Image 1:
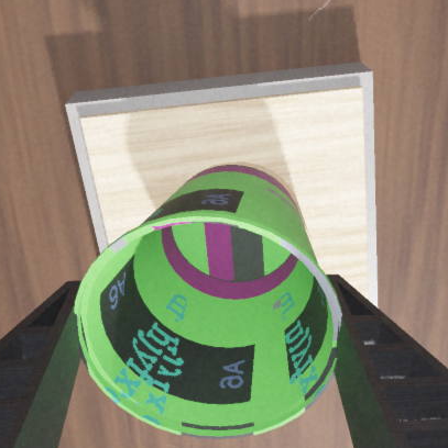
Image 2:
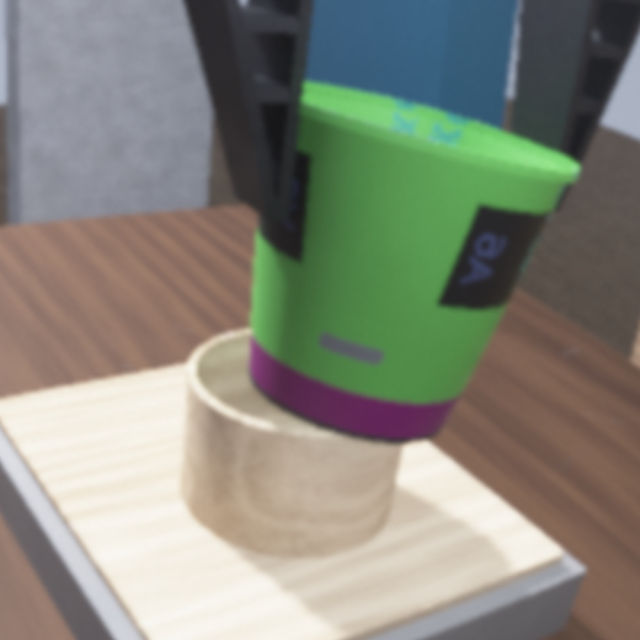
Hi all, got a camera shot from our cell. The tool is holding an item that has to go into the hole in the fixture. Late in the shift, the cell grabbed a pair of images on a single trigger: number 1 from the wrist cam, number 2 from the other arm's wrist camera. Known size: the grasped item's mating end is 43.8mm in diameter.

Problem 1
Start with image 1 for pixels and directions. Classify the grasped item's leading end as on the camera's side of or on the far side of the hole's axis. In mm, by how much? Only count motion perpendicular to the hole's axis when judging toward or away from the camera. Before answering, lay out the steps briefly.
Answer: Image 1: leading end at [234, 225], hole at [240, 263]
Image 2: leading end at [347, 393], hole at [302, 375]
Let g be the gap along the axis, d the offset away from image 1's camera, and s the offset to the right in image 1
s ≈ -0.5 mm
In image 1 it looks -12.5 mm out along the axis: 0.5 g + 0.87 d = -12.5
In image 2 it looks -2.5 mm out along the axis: 0.89 g + 0.36 d - 0.27 s = -2.5
Solving: g = 3.7 mm, d = -16.5 mm
So: Camera's side, 16.5 mm
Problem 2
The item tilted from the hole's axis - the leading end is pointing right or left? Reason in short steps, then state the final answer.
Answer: Leading end at [234, 225]
50 mm back along its center line: [214, 313]
If it were straight, that would be at [243, 311]
The difference has a component of 29.3 px left
At about 3.92 px/mm, that's 29.3 / 3.92 = 7.5 mm
Its rear end leans asin(7.5 / 50) = 9° that way, so its leading end points right
So: Right
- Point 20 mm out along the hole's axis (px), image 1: [243, 294]
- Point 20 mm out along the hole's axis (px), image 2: [312, 295]
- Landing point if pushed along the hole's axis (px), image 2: [344, 409]
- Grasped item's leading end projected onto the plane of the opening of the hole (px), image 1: [234, 221]
